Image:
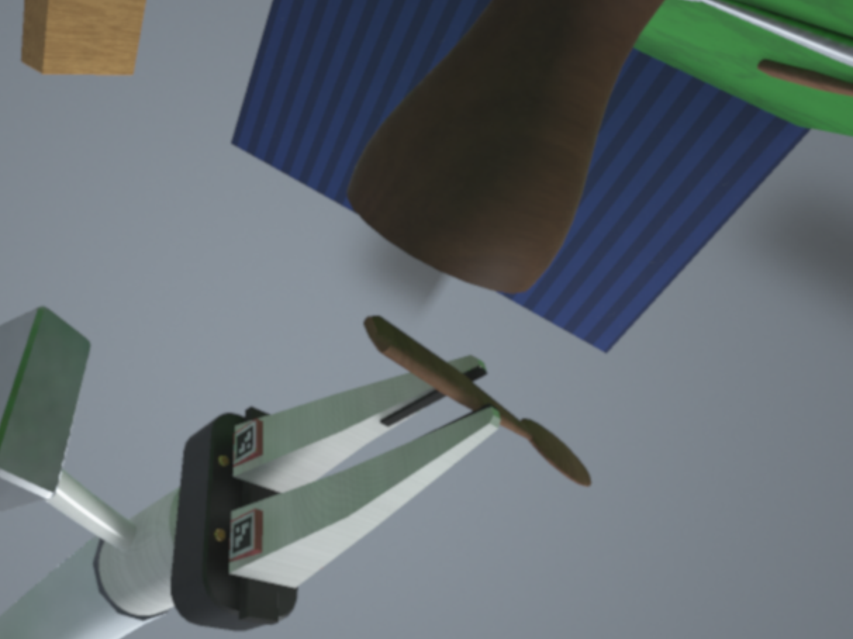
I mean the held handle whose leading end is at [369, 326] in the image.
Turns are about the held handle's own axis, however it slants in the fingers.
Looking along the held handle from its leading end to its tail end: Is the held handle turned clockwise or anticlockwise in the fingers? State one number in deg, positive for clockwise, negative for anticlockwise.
-15
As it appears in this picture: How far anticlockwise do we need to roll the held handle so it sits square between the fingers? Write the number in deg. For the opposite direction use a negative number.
-15
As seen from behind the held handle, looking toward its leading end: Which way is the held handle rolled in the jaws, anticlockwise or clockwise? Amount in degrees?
15° clockwise
